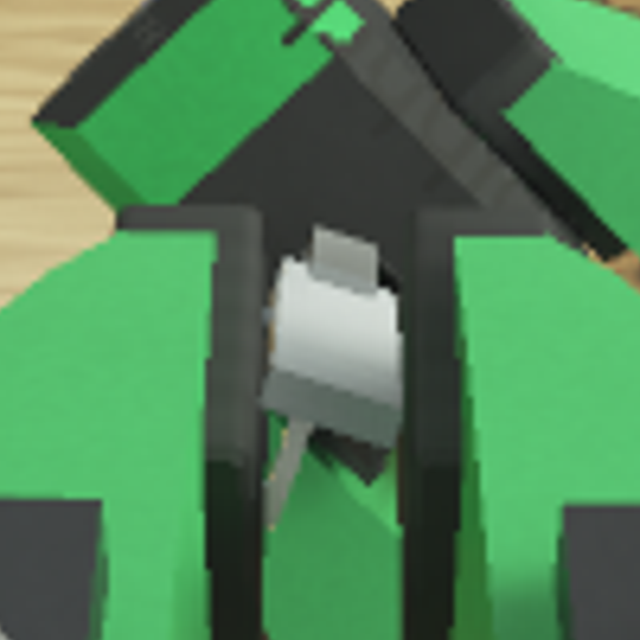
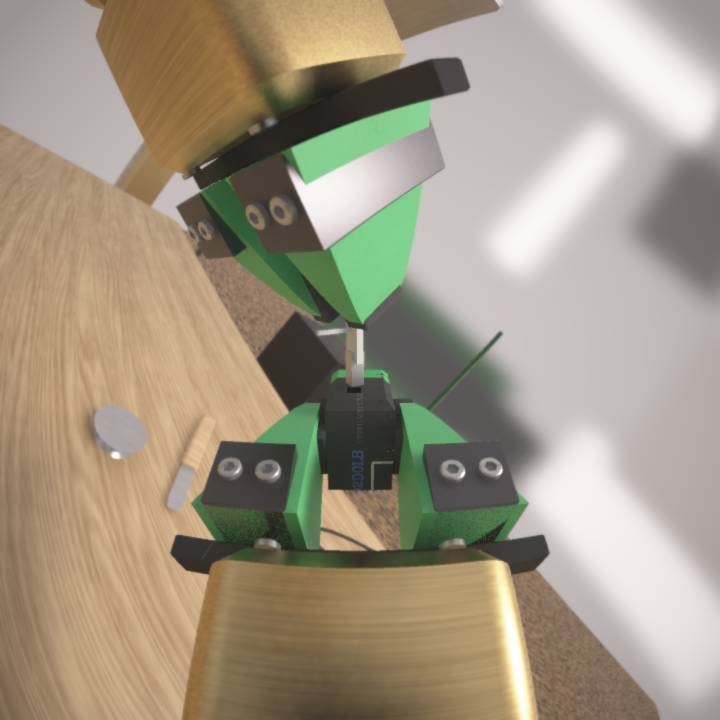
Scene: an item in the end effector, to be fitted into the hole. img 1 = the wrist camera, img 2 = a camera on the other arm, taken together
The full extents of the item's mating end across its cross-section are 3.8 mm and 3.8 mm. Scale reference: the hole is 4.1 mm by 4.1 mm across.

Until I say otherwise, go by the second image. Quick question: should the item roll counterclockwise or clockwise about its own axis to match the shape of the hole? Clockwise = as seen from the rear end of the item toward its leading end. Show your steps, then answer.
Across its leading end, its midline runs from (348, 385) to (360, 382)
Matched to the hole, that would run from (348, 383) to (361, 383)
So it's rolled about 27° counterclockwise
Final answer: Clockwise
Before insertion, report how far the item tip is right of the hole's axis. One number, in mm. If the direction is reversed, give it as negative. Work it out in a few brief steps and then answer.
Leading end at (354, 383), hole at (354, 390)
Gap along the axis ≈ 1.1 mm
Pushed straight in, it lands at (354, 387)
Its miss has a component of 0.9 px right
Scale that way ≈ 3.52 px/mm
Offset = 0.9 / 3.52 = 0.3 mm
Final answer: 0.3
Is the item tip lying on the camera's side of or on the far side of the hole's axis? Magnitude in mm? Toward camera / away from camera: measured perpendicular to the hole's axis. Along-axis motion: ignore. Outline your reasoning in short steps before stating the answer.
The second image: leading end at (354, 383), hole at (354, 390)
The first image: leading end at (334, 265), hole at (353, 287)
Let g be the gap along the axis, d the offset away from the second image's camera, and s the offset to the right in the second image
s ≈ 0.3 mm
In the second image it looks 1.7 mm out along the axis: 0.93 g + 0.37 d = 1.7
In the first image it looks -1.3 mm out along the axis: 0.23 g - 0.71 d - 0.67 s = -1.3
Solving: g = 1.1 mm, d = 1.9 mm
Final answer: Far side, 1.9 mm
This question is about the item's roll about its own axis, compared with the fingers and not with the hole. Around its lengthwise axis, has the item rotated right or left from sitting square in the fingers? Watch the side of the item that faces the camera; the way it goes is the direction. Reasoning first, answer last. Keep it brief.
Across its leading end, its midline runs from (348, 385) to (360, 382)
Square in the fingers, that would run from (350, 385) to (359, 382)
So it's rolled about 19° left
Final answer: Left
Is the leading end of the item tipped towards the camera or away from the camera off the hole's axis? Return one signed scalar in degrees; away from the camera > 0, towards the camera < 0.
0
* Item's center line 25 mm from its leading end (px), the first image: (332, 380)
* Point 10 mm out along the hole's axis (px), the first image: (354, 328)
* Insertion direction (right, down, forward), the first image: [-0.02, -0.07, 1.00]
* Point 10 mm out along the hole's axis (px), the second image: (353, 355)
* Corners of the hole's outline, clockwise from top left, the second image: (346, 387), (361, 387), (361, 392), (346, 392)
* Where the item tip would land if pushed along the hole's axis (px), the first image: (334, 261)
